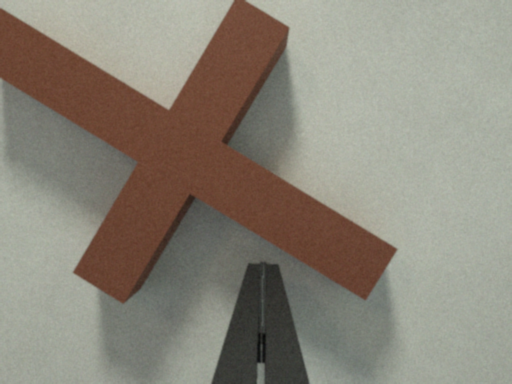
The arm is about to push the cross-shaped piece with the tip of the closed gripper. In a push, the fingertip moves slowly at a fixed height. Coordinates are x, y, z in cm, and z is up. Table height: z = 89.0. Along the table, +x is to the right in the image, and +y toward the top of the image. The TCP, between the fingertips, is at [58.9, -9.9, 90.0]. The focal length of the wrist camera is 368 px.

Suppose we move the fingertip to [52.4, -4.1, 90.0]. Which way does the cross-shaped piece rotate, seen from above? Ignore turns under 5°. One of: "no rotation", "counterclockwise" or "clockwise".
clockwise

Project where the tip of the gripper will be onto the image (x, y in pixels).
[84, 118]

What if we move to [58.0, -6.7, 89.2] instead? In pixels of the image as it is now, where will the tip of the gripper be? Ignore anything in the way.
[239, 188]

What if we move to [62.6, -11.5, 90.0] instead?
[362, 319]
